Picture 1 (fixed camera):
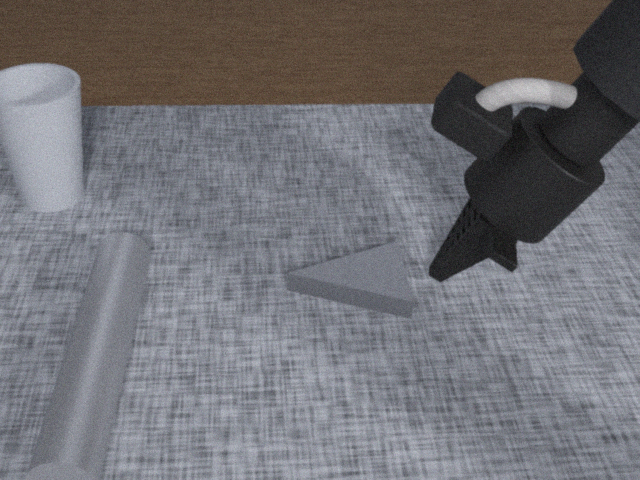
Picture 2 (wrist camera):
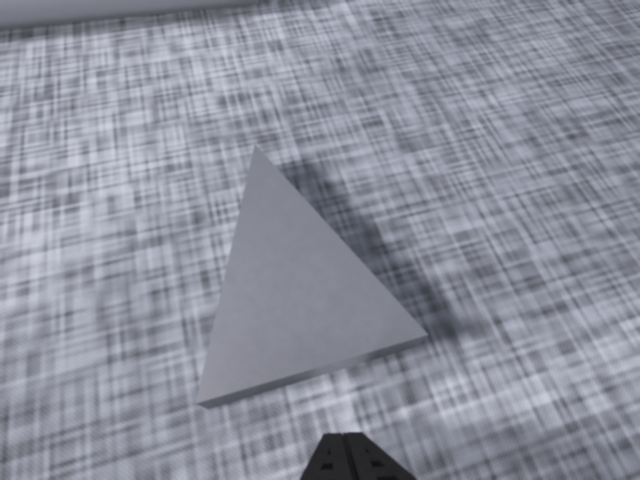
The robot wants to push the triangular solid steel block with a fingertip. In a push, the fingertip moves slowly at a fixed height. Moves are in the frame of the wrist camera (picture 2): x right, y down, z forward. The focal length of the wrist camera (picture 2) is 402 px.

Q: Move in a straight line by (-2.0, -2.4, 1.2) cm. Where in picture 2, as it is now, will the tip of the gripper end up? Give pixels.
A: (270, 346)

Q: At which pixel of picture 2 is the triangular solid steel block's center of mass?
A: (293, 287)

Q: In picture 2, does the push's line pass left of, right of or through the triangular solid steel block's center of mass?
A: Left of it

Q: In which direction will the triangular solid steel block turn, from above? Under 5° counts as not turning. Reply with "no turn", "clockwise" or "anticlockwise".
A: clockwise

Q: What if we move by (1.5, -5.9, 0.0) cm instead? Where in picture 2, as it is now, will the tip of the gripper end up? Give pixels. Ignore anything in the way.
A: (399, 224)

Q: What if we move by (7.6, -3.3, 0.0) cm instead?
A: (638, 323)
